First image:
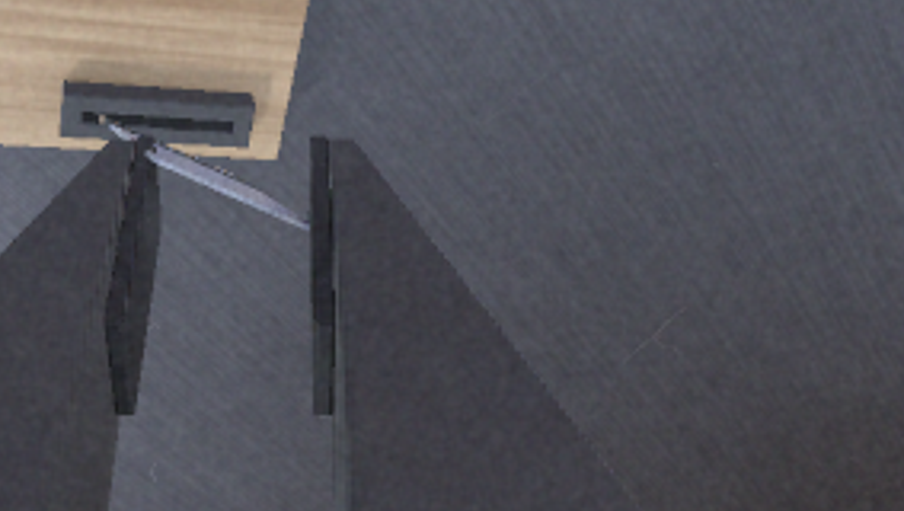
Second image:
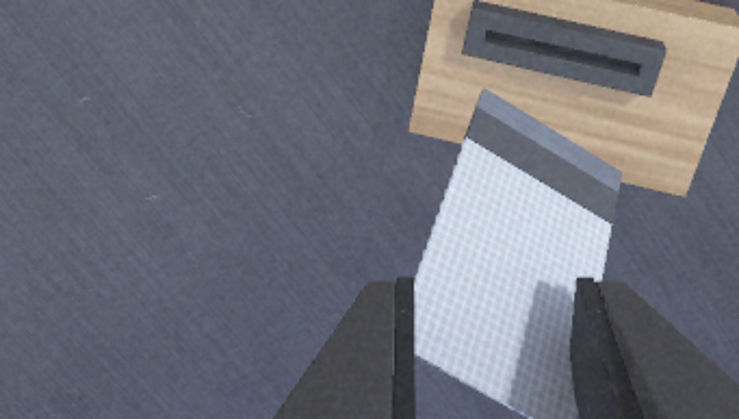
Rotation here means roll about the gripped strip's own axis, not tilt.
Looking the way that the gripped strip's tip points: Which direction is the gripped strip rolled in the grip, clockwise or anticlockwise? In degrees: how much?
27° clockwise
